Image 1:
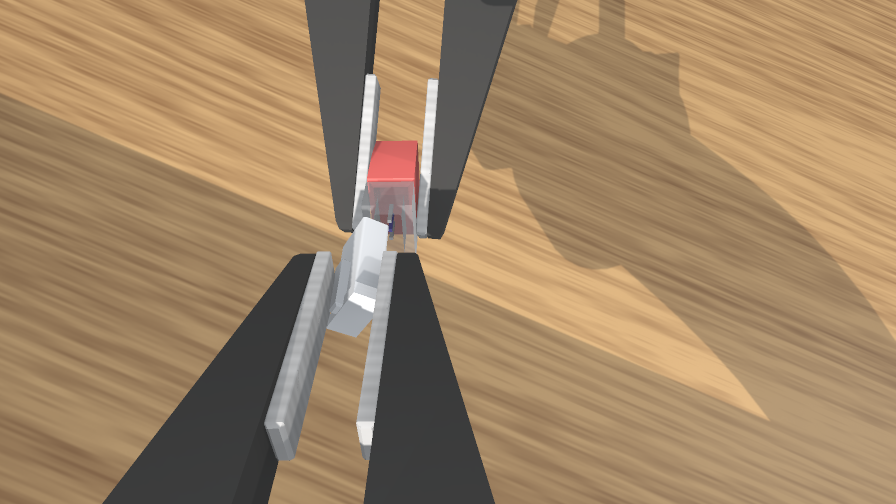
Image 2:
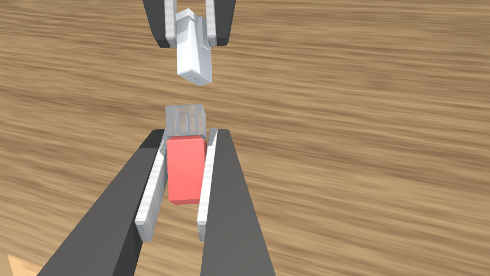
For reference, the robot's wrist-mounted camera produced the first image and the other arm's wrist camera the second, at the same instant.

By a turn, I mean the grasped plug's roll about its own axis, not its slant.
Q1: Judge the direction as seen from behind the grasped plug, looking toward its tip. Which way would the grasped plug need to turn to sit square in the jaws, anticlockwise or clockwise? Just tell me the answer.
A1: anticlockwise
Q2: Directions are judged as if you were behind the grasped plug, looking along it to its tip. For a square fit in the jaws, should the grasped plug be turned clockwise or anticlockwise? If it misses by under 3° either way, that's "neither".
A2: anticlockwise
